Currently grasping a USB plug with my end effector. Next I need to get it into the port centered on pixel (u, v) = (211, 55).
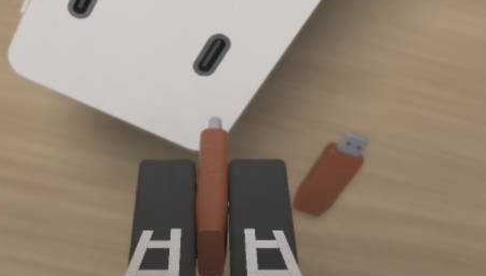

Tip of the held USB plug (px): [215, 133]
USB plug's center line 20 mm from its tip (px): [212, 199]
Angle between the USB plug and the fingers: 2°
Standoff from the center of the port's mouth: 11.0 mm
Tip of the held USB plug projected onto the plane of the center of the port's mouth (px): [214, 101]
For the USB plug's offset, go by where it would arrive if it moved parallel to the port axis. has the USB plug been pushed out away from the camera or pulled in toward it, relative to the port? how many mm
pushed out away from the camera, 11.2 mm
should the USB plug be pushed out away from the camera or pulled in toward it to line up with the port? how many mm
pulled in toward the camera, 11.2 mm
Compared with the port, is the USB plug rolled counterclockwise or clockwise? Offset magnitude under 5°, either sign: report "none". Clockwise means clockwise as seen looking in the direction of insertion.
Counterclockwise
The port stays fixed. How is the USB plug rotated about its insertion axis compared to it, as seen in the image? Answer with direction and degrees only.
counterclockwise 29 degrees
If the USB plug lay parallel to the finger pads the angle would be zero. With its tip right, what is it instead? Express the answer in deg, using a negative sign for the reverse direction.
2
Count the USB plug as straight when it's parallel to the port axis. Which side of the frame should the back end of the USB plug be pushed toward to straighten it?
Right
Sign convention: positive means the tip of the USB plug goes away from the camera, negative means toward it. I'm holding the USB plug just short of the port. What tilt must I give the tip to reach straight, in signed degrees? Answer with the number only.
-2
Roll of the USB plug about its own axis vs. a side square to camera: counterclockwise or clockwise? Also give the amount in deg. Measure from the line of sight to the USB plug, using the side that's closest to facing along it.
2° counterclockwise
